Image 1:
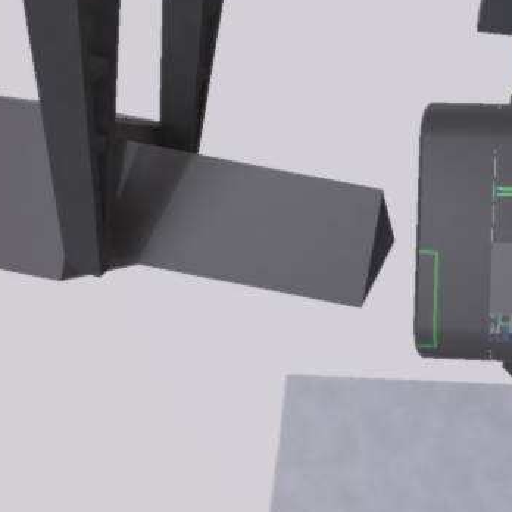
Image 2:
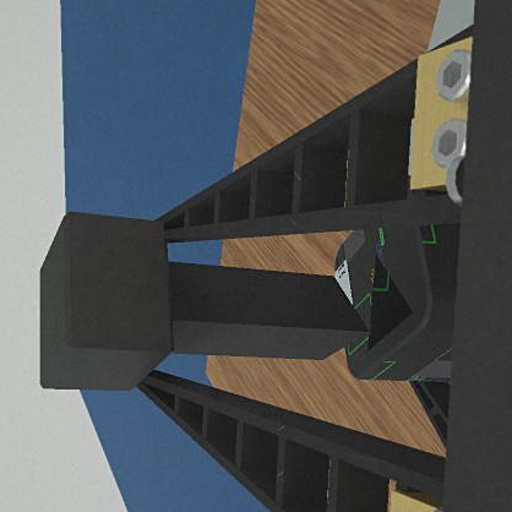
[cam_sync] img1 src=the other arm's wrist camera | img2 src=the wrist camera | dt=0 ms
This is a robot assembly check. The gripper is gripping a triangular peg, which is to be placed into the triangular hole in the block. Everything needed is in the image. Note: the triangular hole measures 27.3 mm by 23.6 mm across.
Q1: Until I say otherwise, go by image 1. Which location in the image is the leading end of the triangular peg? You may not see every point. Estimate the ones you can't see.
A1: (380, 246)
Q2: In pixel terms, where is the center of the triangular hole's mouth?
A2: (430, 213)
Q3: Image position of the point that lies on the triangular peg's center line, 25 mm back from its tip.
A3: (261, 223)
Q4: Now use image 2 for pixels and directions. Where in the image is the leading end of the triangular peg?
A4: (341, 322)
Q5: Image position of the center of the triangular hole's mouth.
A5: (384, 305)
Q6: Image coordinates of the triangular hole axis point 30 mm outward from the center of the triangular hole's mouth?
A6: (276, 301)
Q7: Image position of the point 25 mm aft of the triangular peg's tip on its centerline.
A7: (258, 317)
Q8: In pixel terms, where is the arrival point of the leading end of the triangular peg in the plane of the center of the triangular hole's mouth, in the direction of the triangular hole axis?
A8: (374, 324)
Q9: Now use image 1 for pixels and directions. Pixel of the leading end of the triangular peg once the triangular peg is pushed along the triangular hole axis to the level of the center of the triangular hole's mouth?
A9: (427, 247)
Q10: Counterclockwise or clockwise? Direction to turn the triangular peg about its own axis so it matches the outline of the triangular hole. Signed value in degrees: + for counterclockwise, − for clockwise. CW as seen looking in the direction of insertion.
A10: +2
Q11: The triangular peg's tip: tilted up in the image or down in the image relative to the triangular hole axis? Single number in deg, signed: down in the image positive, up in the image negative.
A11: +9
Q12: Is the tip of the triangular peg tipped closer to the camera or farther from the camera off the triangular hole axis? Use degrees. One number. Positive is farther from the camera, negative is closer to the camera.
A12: +3
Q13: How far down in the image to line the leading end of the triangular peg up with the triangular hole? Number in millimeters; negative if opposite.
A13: -7.1
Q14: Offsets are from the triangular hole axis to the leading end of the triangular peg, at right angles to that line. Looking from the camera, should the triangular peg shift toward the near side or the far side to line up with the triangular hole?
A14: Far side
